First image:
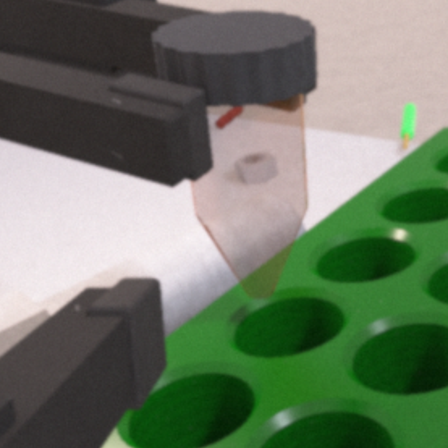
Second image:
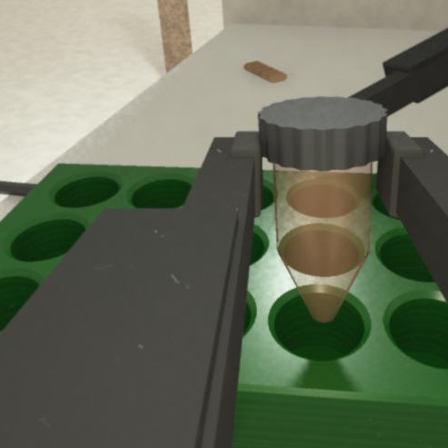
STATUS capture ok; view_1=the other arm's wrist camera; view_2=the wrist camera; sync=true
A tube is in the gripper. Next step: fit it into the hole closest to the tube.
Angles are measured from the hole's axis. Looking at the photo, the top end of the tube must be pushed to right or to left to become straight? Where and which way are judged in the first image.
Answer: left

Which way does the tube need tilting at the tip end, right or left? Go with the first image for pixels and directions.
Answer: Right

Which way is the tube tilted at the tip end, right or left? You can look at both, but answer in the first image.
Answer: Left

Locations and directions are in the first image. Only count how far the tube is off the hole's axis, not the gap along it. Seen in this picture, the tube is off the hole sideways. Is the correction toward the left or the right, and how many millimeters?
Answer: Toward the right, 5.0 mm

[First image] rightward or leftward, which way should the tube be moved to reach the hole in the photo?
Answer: rightward

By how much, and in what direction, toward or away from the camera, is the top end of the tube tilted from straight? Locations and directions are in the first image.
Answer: 4.0° toward the camera

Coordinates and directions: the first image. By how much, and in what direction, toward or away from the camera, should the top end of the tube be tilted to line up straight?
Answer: 4.0° away from the camera

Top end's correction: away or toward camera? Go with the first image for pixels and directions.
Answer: away

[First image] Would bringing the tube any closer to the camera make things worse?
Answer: No

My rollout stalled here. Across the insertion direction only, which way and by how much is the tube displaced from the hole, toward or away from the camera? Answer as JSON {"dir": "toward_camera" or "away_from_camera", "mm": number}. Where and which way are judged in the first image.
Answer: {"dir": "away_from_camera", "mm": 3.2}
